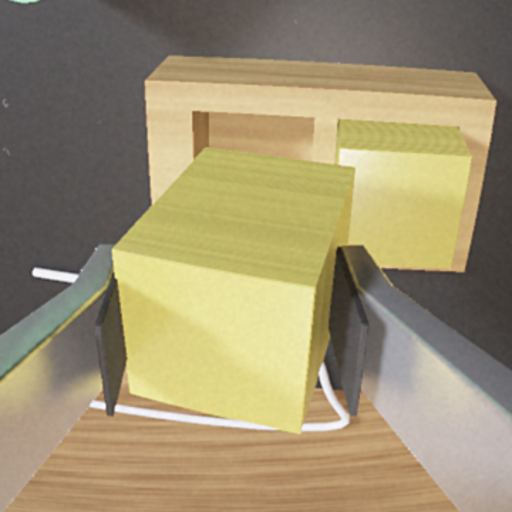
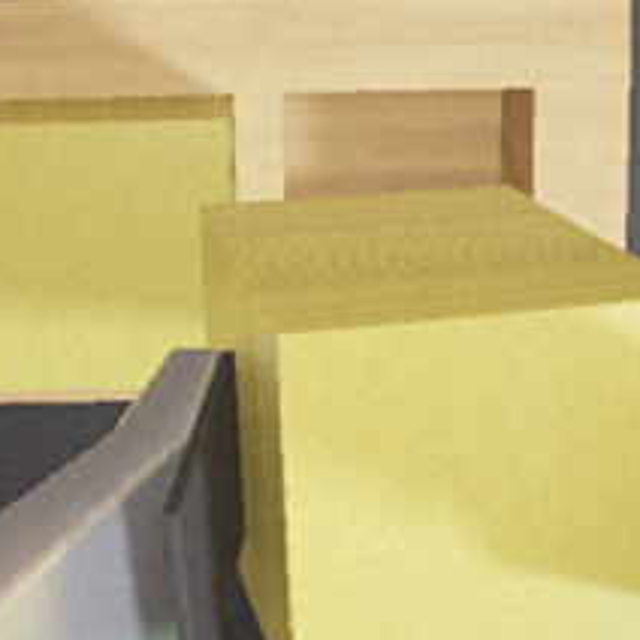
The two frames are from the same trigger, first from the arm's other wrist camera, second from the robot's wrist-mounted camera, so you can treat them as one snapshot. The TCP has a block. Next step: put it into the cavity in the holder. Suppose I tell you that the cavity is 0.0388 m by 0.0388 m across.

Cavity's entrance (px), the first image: [251, 169]
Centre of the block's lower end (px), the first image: [276, 223]
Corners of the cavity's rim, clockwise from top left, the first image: [191, 110], [314, 117], [308, 225], [194, 216]
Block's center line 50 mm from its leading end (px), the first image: [210, 347]
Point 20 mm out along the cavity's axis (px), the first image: [243, 198]
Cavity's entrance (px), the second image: [410, 214]
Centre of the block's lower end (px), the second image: [359, 344]
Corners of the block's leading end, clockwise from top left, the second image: [199, 204], [506, 184], [502, 465], [214, 499]
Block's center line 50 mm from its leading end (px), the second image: [498, 516]
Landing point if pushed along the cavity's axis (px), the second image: [335, 255]
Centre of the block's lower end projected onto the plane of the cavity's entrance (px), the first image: [288, 154]
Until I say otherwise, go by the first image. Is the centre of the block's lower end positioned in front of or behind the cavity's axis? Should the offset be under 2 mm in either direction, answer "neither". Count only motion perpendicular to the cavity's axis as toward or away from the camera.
In front
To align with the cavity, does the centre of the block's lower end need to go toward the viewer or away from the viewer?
Away
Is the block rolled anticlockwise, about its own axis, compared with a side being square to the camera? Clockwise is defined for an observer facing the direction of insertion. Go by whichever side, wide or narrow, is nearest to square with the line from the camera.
Yes
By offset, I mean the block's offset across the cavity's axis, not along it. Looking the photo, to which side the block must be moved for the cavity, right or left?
Left
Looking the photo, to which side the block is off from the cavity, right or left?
Right
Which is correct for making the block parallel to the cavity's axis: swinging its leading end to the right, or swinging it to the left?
Left
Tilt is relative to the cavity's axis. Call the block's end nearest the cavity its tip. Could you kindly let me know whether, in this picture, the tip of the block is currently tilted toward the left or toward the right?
The tip is tilted toward the right.
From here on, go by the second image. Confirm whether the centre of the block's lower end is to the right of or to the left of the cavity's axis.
Left
